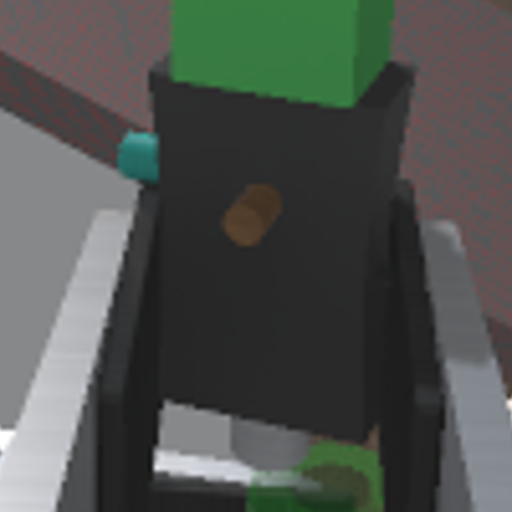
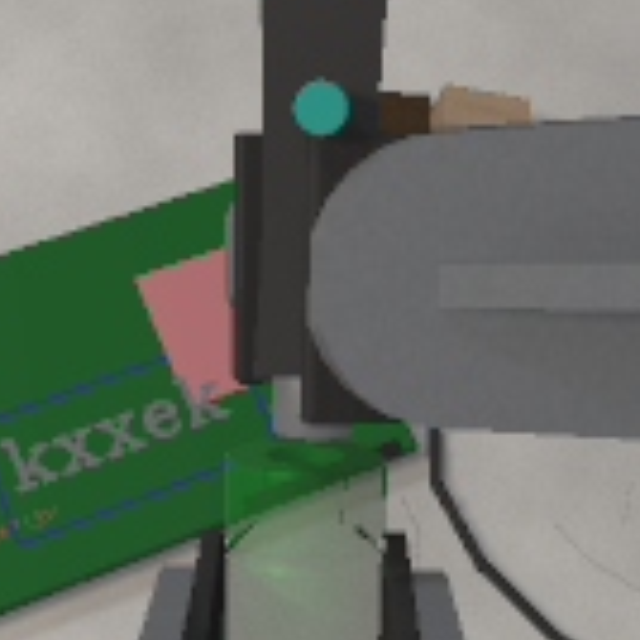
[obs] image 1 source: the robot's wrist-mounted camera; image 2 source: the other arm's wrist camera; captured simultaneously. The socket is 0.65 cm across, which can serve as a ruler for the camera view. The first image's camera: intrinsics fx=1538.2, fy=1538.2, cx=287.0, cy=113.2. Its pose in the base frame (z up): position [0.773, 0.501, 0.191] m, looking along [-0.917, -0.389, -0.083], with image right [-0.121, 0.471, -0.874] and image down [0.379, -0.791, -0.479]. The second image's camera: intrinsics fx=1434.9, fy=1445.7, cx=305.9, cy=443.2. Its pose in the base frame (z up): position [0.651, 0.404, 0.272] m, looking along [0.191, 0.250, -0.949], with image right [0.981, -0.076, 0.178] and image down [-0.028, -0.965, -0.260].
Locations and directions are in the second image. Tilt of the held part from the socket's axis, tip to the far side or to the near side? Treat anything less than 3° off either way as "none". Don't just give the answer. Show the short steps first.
If it were straight, the held part would be seen about 78° from end-on
It's seen about 79° from end-on
Its back end leans 79 - 78 = 1° to the far side, so its tip points to the near side
Final answer: none
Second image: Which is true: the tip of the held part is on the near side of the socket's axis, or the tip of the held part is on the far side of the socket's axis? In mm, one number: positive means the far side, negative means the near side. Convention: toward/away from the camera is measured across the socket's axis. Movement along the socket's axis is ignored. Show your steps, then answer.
The second image: tip at (312, 431), socket at (305, 454)
The first image: tip at (270, 449), socket at (331, 488)
Let g be the gap along the axis, d the offset away from the second image's camera, and s the offset to the right in the second image
s ≈ 0.6 mm
In the second image it looks 1.7 mm out along the axis: 0.97 g + 0.23 d = 1.7
In the first image it looks -4.9 mm across the axis (right is positive): 0.96 d - 0.28 s = -4.9
Solving: g = 2.9 mm, d = -4.9 mm
Final answer: -4.9
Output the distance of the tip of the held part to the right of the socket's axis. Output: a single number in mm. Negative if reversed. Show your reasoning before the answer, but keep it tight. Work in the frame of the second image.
Tip at (312, 431), socket at (305, 454)
Gap along the axis ≈ 2.9 mm
Pushed straight in, it lands at (312, 469)
Its miss has a component of 7.3 px right
Scale that way ≈ 12.8 px/mm
Offset = 7.3 / 12.8 = 0.6 mm
Final answer: 0.6
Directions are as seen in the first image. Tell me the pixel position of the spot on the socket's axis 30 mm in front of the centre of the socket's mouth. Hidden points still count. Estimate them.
(339, 139)
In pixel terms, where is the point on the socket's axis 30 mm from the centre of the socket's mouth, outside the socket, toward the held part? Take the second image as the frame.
(311, 63)
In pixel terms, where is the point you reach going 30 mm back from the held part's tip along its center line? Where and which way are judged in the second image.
(322, 19)
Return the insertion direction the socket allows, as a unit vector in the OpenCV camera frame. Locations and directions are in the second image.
[-0.02, 0.97, 0.22]
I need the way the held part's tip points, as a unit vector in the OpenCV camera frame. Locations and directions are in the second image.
[-0.02, 0.98, 0.19]
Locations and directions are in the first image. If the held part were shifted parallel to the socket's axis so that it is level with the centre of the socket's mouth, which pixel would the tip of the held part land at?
(270, 480)
